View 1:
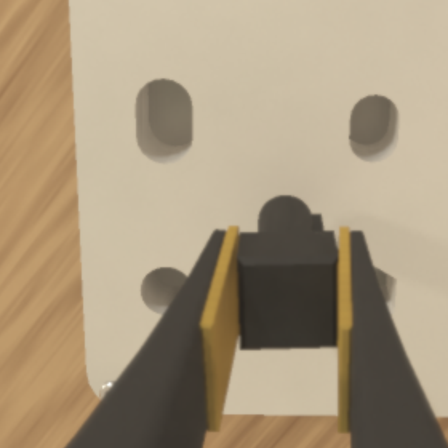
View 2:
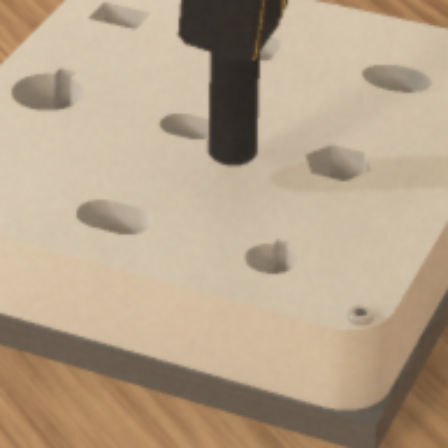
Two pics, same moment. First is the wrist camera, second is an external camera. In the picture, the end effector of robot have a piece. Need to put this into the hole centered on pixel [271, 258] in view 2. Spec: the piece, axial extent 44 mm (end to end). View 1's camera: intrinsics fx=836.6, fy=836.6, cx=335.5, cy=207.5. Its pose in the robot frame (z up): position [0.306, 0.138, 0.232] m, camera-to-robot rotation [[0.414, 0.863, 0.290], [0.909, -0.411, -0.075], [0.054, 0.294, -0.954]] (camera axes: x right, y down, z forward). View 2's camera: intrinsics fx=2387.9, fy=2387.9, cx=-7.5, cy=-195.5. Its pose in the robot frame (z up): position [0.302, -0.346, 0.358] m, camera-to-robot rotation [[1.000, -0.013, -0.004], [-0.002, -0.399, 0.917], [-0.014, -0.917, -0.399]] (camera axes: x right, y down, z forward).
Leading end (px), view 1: (285, 220)
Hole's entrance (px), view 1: (166, 291)
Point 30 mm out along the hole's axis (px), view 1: (143, 356)
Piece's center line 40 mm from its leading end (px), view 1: (288, 296)
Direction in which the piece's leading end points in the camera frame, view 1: [-0.07, -0.28, 0.96]
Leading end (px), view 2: (232, 155)
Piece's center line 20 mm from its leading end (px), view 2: (234, 76)
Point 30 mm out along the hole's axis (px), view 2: (275, 137)
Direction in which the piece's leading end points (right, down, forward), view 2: [0.02, 0.92, 0.38]
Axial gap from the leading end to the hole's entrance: 7 mm
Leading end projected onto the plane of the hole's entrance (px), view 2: (231, 181)
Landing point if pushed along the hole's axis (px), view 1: (285, 210)

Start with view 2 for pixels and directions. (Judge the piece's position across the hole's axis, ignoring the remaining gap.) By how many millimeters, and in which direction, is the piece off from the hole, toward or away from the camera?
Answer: 30 mm away from the camera

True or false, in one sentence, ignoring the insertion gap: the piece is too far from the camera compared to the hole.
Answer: True, it is too far from the camera.

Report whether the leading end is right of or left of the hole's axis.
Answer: Left

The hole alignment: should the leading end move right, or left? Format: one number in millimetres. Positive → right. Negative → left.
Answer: +9

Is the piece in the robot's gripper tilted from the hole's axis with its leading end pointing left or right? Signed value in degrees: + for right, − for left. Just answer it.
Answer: 0

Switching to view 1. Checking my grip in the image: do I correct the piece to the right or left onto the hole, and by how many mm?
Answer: Left, 21 mm
